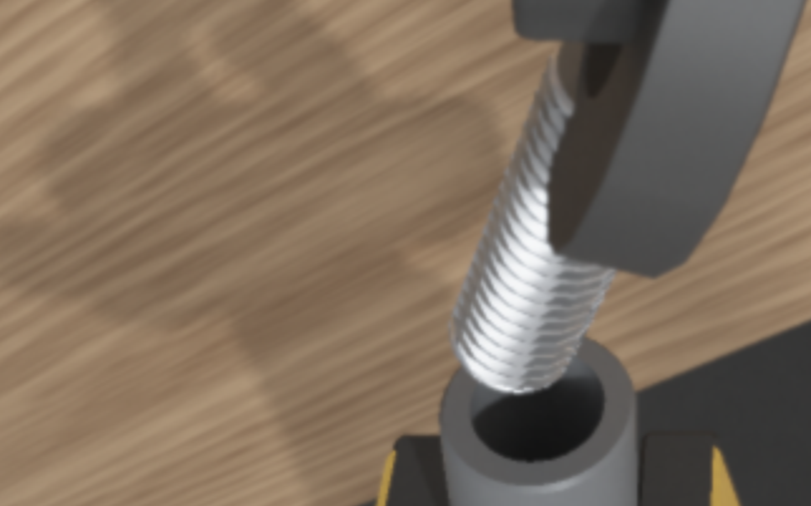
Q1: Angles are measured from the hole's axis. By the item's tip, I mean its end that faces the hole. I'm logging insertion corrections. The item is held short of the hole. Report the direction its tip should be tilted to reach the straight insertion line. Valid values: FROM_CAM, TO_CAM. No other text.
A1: TO_CAM
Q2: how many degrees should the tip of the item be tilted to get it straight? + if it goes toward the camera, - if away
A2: +9.4°
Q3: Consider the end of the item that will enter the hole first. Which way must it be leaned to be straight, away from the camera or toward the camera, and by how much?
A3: Toward the camera, 9.4°
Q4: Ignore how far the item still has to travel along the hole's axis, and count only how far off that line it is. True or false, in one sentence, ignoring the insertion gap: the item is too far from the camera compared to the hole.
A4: True, it is too far from the camera.
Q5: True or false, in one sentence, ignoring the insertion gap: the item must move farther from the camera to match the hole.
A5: False, it must not move farther from the camera.
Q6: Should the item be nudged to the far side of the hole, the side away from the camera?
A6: No
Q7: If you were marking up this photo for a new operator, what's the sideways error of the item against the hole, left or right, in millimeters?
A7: Left, 1.5 mm
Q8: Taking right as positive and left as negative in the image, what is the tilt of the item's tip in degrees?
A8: -16.1°
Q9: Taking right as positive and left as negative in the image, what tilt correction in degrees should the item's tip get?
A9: 16.1°
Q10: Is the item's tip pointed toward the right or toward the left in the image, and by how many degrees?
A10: Toward the left, 16.1°
